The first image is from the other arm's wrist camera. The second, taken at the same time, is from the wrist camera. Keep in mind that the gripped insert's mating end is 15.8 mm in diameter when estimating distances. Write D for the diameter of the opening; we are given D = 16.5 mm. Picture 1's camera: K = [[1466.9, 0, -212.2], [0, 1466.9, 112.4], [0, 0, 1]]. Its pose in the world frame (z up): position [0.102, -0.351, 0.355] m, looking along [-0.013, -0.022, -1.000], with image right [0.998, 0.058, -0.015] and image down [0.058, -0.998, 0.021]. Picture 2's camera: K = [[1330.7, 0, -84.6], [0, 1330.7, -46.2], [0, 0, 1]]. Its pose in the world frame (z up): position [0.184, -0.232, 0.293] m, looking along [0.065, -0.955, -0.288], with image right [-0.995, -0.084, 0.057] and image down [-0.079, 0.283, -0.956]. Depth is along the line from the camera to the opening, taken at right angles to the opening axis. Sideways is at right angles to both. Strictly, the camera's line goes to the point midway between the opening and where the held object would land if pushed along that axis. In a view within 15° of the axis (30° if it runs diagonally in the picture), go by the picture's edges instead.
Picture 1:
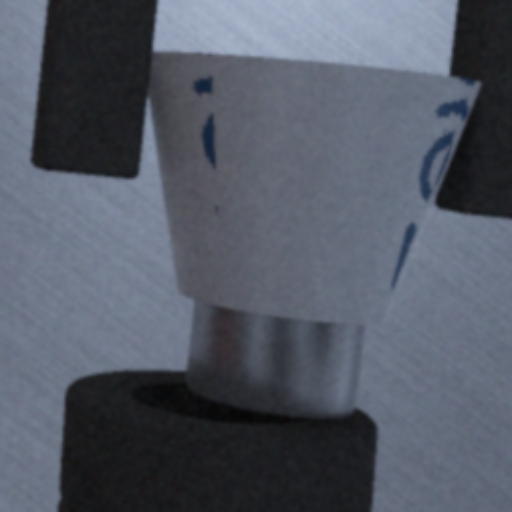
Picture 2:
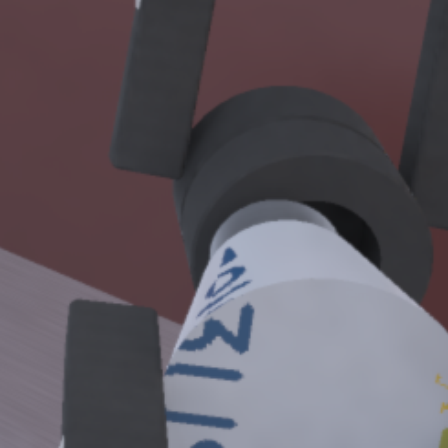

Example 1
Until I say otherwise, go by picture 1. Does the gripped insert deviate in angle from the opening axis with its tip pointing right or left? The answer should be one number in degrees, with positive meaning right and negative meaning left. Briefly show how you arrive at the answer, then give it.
Tip at (268,398)
30 mm back along its center line: (303,89)
If it were straight, that would be at (291,88)
The difference has a component of 12.0 px right
At about 11.05 px/mm, that's 12.0 / 11.05 = 1.1 mm
Its back end leans asin(1.1 / 30) = 2° that way, so its tip points left
Final answer: -2
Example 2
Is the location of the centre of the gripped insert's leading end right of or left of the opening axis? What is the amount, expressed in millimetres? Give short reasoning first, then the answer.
Tip at (268,398), opening at (217,402)
Gap along the axis ≈ 0.8 mm
Pushed straight in, it lands at (268,407)
Its miss has a component of 50.8 px right
Scale that way ≈ 10.88 px/mm
Offset = 50.8 / 10.88 = 4.7 mm
Final answer: Right, 4.7 mm
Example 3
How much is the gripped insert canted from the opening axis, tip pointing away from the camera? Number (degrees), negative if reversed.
-2
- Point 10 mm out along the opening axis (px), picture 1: (224,300)
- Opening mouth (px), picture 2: (311,262)
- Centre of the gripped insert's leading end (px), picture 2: (275,255)
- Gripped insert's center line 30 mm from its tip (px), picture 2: (313,405)
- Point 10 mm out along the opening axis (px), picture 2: (329,304)
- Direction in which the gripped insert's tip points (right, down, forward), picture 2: [0.13, -0.28, 0.95]
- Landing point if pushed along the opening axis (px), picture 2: (274,252)
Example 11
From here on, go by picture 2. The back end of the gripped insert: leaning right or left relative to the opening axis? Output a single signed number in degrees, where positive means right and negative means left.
-3
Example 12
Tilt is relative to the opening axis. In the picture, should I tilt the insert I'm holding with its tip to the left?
Yes
